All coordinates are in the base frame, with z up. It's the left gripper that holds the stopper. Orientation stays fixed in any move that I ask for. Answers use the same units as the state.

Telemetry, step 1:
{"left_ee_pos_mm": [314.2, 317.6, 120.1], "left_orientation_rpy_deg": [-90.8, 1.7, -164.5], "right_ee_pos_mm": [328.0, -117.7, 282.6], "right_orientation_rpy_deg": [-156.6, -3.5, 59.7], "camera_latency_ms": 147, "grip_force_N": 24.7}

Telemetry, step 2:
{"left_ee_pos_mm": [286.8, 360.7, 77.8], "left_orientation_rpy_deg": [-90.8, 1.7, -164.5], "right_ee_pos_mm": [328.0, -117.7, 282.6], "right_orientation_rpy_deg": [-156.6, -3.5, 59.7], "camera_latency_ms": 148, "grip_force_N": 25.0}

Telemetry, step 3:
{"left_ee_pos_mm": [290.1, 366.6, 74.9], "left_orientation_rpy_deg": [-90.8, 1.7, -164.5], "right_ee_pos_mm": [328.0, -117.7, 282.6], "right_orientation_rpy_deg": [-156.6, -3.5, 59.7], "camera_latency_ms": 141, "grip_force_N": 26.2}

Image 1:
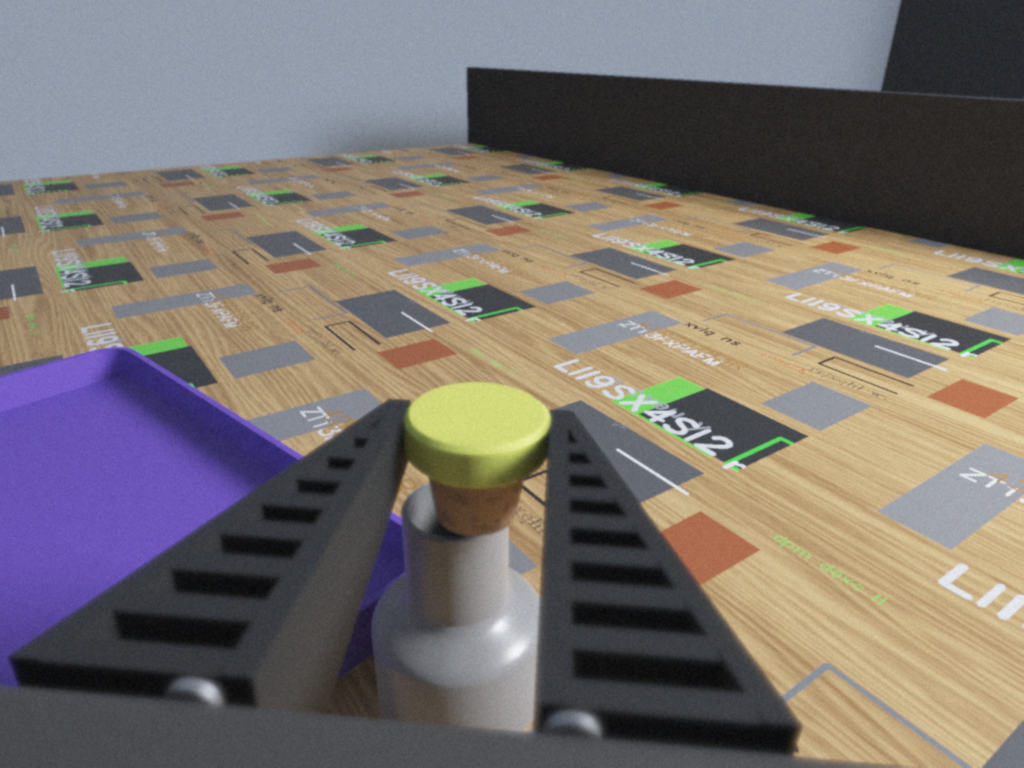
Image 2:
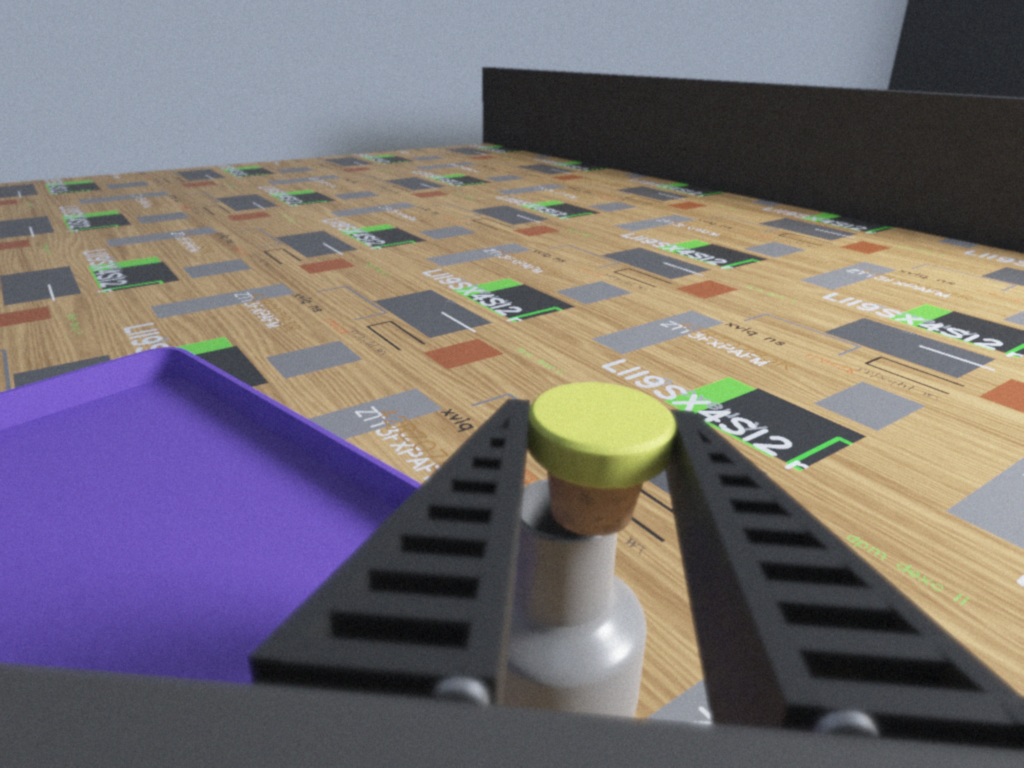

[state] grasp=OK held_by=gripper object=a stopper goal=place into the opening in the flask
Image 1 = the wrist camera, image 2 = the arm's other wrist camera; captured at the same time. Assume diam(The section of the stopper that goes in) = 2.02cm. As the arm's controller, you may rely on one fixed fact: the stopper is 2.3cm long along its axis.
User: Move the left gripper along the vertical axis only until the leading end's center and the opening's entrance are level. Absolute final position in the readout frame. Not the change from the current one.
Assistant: [290.1, 366.6, 71.4]
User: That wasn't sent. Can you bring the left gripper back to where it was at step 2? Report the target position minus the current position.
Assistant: [-3.3, -5.9, 2.9]
